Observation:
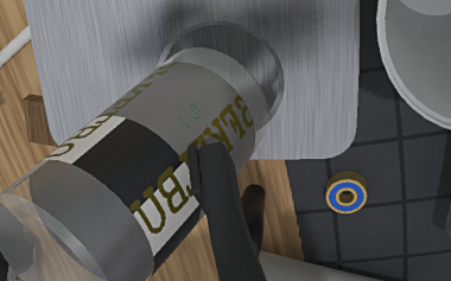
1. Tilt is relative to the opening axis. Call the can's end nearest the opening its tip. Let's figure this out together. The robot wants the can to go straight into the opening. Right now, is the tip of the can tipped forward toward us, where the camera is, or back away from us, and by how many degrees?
Forward toward us, 13 degrees.
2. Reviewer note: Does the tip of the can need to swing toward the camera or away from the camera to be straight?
The tip needs to swing 13° away from the camera.
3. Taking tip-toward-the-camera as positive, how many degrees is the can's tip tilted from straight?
13 degrees
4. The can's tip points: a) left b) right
b
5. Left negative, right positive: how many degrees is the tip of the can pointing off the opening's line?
20°
